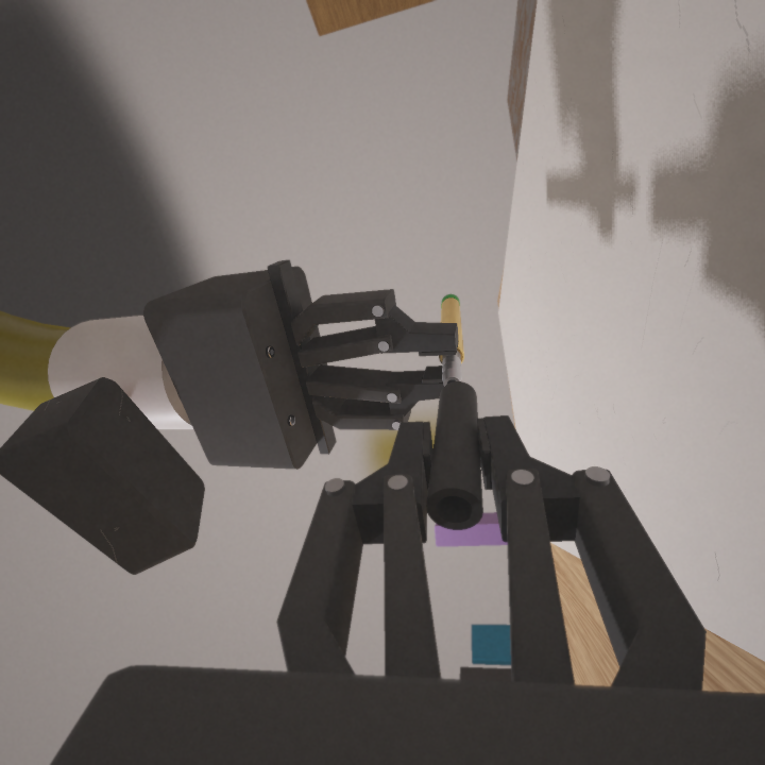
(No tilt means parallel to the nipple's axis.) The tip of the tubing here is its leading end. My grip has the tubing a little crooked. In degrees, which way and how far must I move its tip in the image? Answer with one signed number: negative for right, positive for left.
2°

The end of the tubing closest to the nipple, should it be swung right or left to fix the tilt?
It should be swung left.

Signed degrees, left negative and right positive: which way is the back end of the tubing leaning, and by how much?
-2°

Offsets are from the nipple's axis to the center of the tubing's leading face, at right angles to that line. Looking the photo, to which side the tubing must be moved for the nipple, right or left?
Left
